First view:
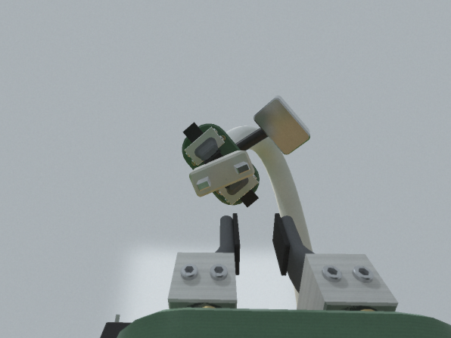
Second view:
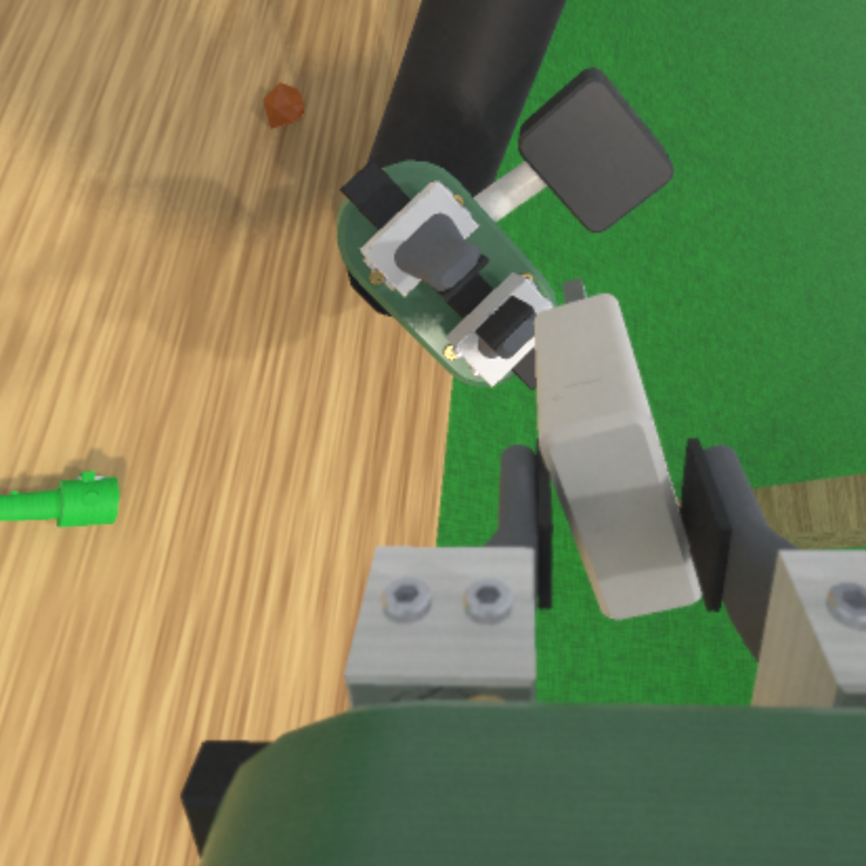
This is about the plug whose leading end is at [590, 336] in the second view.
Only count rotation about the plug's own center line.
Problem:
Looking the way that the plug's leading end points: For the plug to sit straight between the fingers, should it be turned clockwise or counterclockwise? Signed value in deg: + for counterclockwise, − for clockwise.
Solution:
-18
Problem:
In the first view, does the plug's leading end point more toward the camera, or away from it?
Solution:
toward
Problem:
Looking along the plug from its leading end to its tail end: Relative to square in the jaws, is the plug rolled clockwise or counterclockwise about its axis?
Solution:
clockwise
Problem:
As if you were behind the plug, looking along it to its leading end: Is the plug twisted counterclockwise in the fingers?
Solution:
yes
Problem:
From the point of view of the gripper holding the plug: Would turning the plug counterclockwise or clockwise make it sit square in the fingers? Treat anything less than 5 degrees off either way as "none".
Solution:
clockwise
